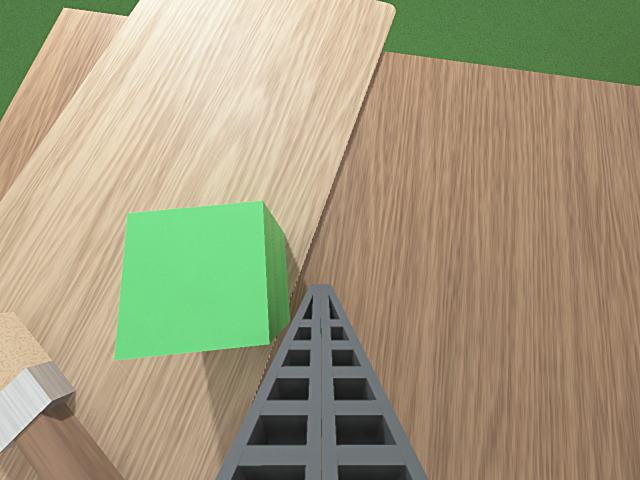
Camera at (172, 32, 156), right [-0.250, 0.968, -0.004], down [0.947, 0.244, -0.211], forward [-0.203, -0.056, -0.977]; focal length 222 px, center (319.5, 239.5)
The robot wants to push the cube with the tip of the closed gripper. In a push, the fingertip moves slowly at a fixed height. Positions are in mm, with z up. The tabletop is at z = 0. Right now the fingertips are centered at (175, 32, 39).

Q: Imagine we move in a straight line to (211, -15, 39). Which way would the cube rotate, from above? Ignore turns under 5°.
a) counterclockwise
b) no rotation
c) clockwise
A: c

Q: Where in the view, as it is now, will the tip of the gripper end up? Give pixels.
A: (208, 342)

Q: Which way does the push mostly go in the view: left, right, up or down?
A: left

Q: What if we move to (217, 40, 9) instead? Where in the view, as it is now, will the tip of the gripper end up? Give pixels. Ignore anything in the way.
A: (316, 364)

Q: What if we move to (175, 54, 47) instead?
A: (364, 306)
